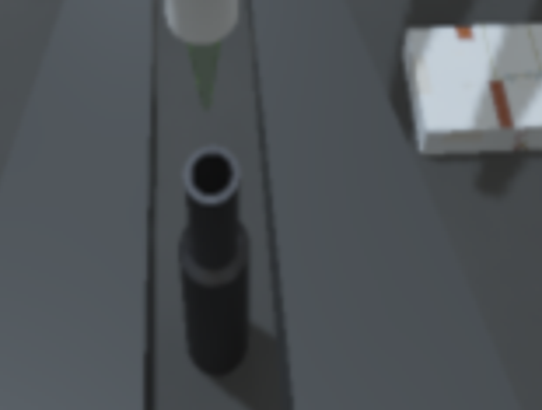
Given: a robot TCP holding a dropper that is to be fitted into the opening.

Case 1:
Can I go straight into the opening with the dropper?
Yes. It's lined up and straight, so push it straight in.
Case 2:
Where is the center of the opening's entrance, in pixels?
[211, 173]
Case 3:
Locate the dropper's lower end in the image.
[206, 107]
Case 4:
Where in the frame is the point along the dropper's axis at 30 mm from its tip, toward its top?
[203, 27]
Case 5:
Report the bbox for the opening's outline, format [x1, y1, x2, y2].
[189, 151, 233, 196]
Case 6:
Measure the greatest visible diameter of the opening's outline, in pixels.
46 px
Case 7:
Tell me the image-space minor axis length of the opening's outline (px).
43 px
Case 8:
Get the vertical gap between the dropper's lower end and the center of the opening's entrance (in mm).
28.7 mm
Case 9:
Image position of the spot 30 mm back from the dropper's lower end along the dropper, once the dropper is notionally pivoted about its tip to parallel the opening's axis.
[203, 27]
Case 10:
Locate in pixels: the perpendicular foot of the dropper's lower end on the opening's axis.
[209, 109]
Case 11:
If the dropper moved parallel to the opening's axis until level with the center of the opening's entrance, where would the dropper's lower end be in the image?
[209, 171]
